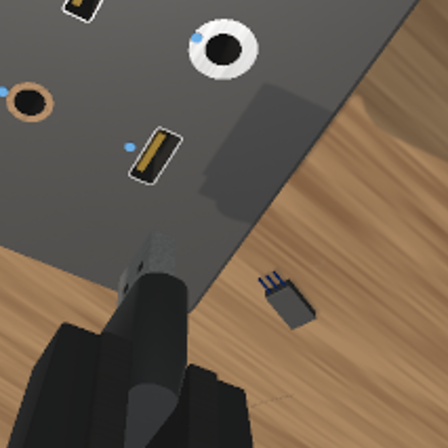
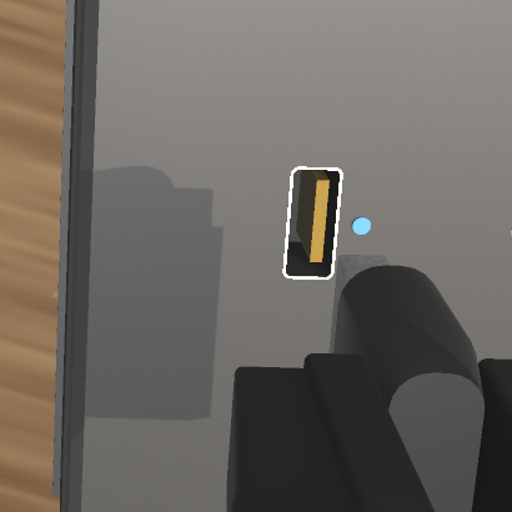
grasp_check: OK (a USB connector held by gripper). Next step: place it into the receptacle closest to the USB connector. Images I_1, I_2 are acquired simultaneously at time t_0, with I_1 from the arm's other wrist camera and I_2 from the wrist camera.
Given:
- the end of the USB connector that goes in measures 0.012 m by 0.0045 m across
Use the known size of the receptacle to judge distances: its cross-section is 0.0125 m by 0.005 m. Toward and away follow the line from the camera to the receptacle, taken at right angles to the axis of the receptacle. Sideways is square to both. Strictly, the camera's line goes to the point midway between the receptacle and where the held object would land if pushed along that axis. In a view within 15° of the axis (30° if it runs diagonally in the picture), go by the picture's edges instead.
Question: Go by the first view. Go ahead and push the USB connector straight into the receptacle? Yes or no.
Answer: Yes. It's lined up and straight, so push it straight in.
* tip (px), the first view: (147, 258)
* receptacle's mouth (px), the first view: (155, 156)
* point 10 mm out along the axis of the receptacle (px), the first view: (152, 189)
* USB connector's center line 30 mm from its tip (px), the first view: (136, 413)
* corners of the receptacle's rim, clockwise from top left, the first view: (158, 127), (182, 138), (151, 184), (128, 175)
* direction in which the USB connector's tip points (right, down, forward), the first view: [0.00, -0.48, 0.88]
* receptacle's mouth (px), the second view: (312, 223)
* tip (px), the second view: (356, 314)
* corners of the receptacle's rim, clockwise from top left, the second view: (293, 169), (340, 170), (330, 277), (285, 275)
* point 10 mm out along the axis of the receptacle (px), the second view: (326, 253)
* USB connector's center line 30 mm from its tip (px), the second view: (426, 458)
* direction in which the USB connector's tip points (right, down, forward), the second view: [0.09, -0.33, 0.94]
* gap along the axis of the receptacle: 28 mm
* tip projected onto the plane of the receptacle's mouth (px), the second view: (312, 221)
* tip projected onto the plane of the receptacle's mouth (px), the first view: (154, 157)

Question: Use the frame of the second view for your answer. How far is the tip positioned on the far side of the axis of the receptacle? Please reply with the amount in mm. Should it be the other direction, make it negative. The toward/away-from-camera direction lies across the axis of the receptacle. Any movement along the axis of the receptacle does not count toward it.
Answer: 0
